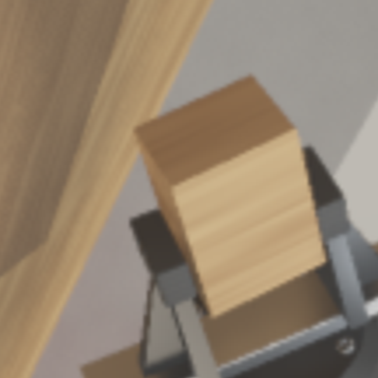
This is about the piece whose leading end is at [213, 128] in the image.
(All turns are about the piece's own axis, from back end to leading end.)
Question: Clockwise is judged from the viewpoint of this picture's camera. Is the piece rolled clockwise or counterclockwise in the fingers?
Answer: counterclockwise

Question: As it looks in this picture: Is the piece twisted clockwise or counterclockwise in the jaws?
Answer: counterclockwise

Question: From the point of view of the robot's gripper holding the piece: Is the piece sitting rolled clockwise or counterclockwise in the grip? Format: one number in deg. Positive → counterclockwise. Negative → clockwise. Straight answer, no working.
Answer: -4
